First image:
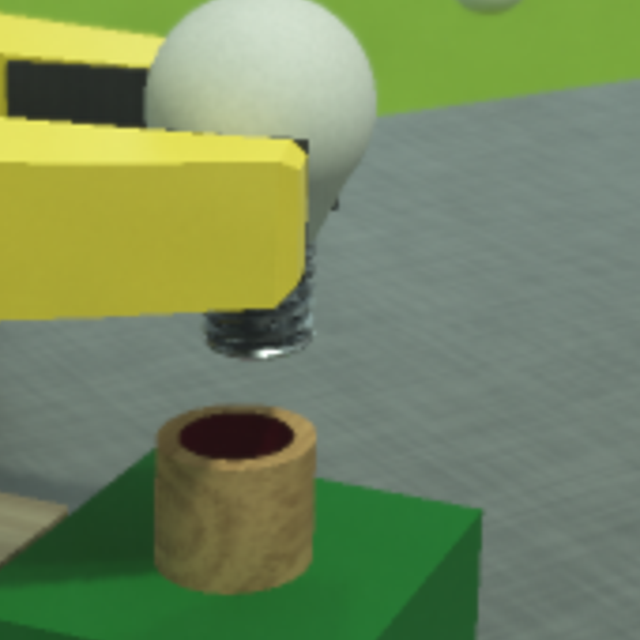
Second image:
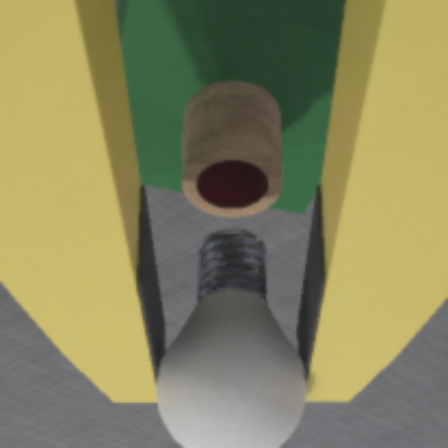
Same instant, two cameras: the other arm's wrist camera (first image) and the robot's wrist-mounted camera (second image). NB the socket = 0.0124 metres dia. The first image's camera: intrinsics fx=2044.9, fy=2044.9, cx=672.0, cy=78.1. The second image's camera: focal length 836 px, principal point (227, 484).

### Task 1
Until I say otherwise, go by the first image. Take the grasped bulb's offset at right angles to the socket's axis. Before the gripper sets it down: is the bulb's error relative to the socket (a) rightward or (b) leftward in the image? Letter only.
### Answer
a
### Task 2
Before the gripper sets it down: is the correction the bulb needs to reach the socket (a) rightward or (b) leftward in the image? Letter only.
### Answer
b
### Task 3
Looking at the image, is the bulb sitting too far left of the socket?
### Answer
No
